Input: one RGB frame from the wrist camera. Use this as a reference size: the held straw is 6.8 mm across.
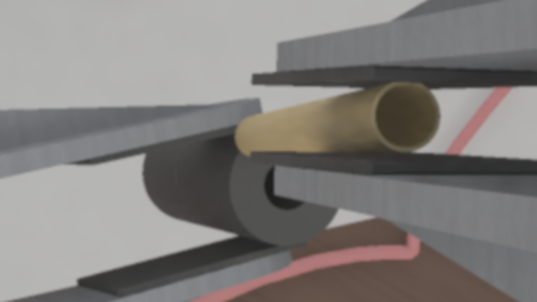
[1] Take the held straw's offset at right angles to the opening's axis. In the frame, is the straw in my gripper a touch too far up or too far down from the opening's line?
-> up
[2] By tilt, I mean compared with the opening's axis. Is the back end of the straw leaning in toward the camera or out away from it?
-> toward
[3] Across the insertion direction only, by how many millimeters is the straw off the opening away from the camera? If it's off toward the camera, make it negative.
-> -6 mm
